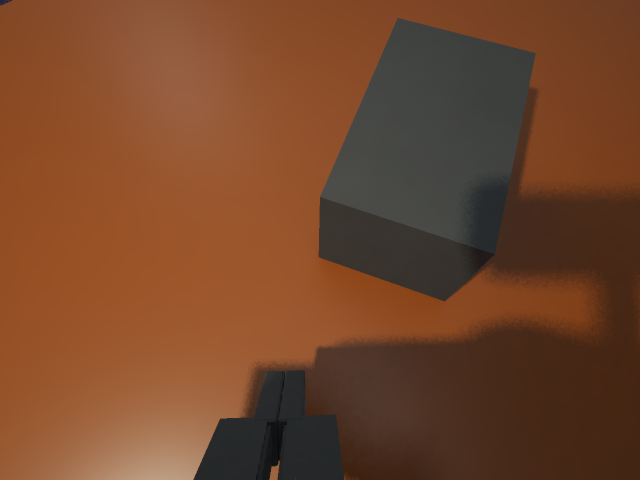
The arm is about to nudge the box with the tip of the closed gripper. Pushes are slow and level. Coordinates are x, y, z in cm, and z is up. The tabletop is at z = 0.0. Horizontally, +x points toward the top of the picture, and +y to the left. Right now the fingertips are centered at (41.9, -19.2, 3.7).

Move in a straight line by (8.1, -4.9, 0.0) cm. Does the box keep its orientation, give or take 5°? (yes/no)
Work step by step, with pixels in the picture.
The push goes from (285, 388) to (403, 191).
In the picture, it goes mostly up.
The center of mass is at (421, 160). Projected to the push's height, it's at (425, 151).
The push's line passes through the center of mass.
Pushing up, through the center of mass, slides it with almost no turn.
Answer: yes

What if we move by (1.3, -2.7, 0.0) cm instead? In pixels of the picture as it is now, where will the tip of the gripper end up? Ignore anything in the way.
(359, 350)

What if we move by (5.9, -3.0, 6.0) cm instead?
(385, 145)

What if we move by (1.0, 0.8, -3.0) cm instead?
(273, 368)

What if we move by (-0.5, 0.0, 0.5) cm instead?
(284, 402)

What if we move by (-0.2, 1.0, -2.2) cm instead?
(264, 397)

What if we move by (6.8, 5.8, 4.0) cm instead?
(109, 160)

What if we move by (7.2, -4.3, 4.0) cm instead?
(413, 152)
